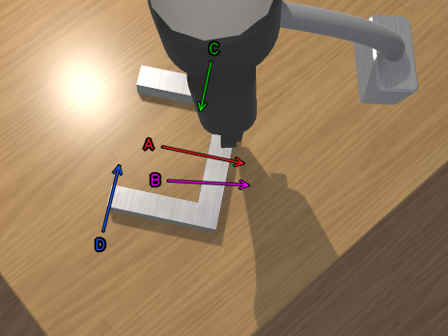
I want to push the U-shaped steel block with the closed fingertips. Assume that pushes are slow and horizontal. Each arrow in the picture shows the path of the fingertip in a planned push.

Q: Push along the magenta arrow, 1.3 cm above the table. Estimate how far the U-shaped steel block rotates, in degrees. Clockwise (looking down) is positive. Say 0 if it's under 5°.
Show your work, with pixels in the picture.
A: The push goes from (168, 180) to (248, 185).
In the picture, it goes mostly right.
The center of mass is at (190, 150).
The push's line passes below the center of mass.
Pushing right, below the center of mass, turns it counterclockwise.
Answer: -23
